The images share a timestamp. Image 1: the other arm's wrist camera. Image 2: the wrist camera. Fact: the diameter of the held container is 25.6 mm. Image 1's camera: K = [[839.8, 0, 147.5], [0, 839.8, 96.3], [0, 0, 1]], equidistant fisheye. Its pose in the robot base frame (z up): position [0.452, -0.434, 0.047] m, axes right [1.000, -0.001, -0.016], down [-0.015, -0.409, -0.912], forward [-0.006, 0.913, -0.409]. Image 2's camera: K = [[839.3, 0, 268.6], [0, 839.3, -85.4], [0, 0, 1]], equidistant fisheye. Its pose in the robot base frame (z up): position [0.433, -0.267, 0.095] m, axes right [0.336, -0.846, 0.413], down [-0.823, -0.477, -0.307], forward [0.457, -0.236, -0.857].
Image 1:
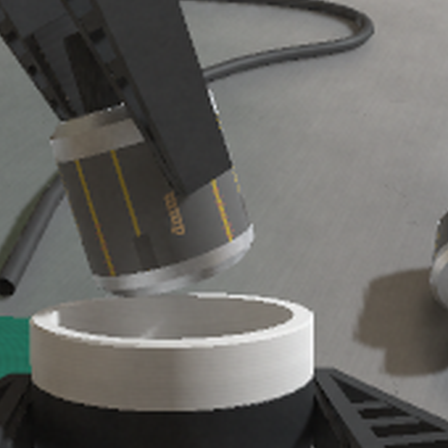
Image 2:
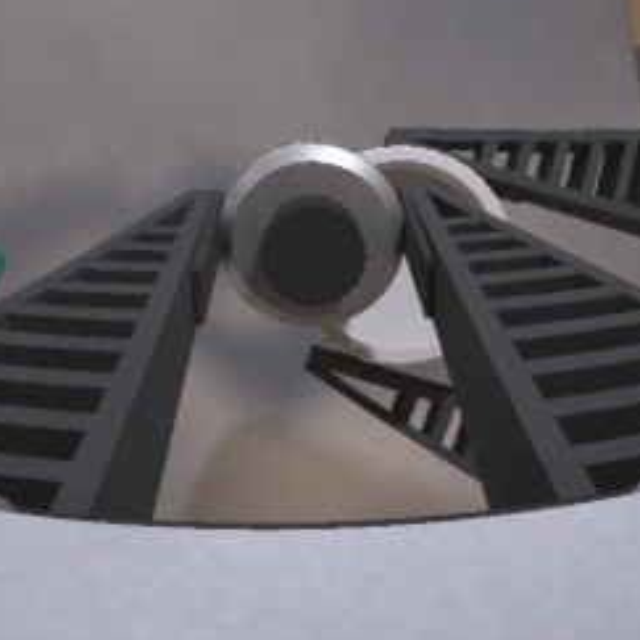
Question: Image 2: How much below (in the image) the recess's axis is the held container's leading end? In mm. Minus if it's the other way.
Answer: -7.0

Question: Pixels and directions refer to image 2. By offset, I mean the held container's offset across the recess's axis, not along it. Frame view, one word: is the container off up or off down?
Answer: up

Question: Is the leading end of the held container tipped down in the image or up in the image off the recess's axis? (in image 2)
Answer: Up

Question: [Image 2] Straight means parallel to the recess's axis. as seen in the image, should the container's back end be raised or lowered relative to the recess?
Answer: it should be raised.
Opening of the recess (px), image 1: (171, 314)
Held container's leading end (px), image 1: (178, 270)
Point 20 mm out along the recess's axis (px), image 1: (169, 167)
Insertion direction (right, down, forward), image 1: [0.01, 1.00, -0.08]
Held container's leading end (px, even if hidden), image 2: (310, 212)
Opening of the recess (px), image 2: (401, 253)
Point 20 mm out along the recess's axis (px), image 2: (416, 237)
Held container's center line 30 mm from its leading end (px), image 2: (312, 243)
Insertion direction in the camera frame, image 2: [0.05, 0.50, 0.87]
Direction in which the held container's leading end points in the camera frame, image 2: [0.04, 0.22, 0.98]
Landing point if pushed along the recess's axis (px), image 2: (310, 216)
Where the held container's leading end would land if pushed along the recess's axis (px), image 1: (178, 295)
